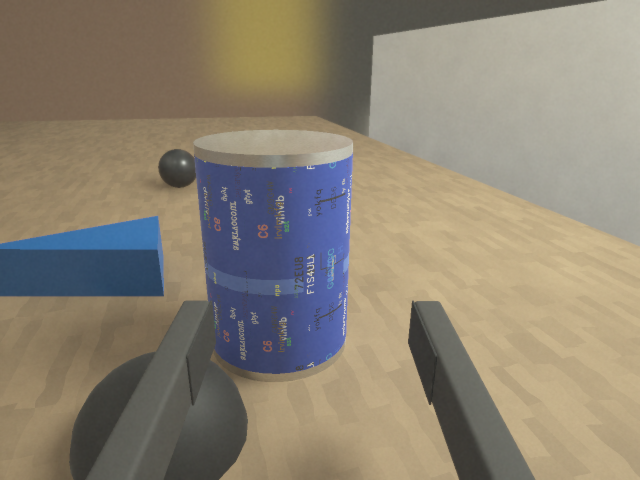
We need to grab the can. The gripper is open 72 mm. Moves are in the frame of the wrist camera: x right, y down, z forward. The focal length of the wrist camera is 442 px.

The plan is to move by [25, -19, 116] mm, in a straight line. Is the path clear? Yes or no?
No

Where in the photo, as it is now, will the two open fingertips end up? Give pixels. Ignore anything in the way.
[297, 257] and [411, 257]

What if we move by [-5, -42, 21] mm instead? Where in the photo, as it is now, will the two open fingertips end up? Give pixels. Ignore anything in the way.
[215, 210] and [388, 211]

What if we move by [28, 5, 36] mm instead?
[296, 317] and [455, 317]
